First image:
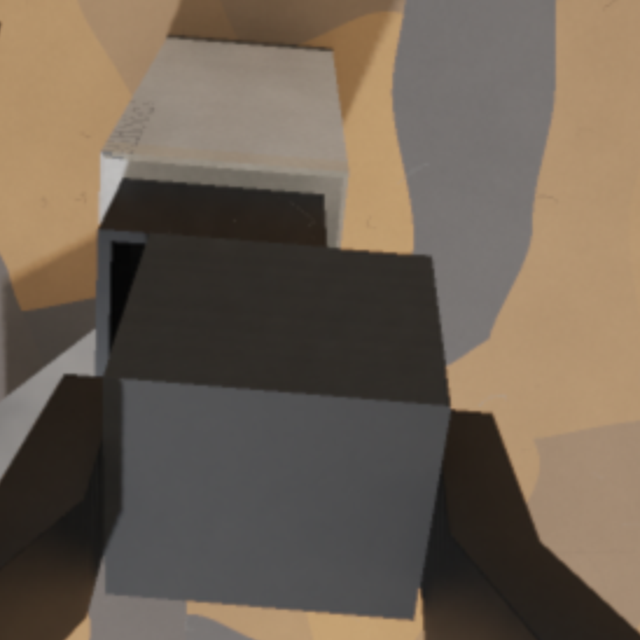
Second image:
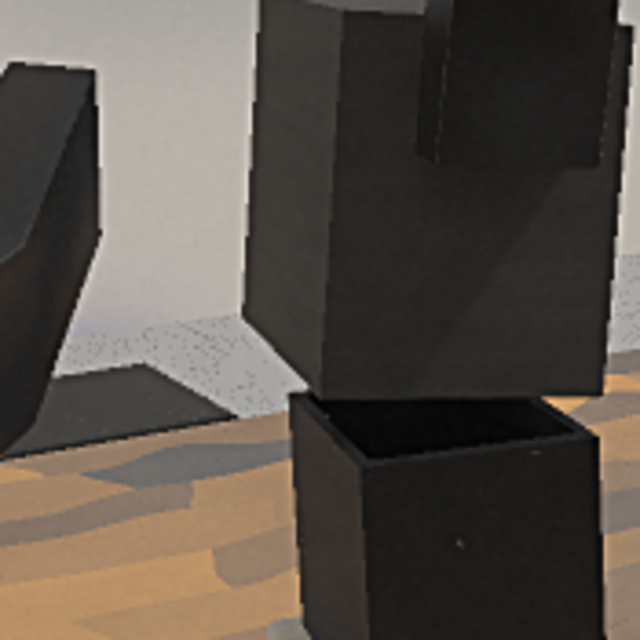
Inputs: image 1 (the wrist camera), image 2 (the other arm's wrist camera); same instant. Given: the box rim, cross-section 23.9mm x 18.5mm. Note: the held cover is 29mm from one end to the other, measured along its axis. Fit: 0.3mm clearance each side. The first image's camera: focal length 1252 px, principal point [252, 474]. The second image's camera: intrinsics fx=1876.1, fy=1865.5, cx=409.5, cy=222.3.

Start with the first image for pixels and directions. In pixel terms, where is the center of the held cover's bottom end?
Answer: [282, 343]
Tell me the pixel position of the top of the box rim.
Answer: [207, 322]
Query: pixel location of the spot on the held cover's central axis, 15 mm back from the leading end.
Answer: [275, 418]
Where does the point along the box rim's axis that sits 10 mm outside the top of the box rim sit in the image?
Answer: [200, 358]
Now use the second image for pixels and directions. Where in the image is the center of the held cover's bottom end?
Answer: [410, 356]
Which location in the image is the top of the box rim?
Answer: [433, 412]
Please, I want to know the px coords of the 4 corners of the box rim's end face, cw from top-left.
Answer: [287, 392], [495, 367], [599, 436], [359, 468]
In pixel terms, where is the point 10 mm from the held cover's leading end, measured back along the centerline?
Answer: [418, 239]
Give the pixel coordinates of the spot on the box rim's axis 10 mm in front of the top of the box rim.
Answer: [427, 290]
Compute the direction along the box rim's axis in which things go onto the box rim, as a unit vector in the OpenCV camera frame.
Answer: [0.05, 0.99, 0.16]
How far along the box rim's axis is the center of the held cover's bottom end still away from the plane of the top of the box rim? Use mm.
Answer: 2.7 mm
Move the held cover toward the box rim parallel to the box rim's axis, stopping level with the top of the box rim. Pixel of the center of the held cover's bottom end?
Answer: [412, 388]
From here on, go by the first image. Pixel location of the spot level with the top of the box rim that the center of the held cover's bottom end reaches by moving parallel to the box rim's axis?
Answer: [282, 334]
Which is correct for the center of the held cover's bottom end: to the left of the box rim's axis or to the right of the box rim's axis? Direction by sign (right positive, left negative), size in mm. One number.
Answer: 8.2
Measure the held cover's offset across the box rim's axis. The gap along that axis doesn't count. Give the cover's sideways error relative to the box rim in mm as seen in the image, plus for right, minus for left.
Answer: +8.2 mm
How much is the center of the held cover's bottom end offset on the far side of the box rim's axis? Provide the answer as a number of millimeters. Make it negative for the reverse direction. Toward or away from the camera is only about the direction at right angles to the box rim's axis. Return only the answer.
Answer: 0.4
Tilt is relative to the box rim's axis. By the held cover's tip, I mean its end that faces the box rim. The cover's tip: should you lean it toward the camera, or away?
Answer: away
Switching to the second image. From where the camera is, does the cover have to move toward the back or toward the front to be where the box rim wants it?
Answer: front
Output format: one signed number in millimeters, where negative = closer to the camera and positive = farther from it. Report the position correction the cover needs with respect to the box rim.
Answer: -8.0
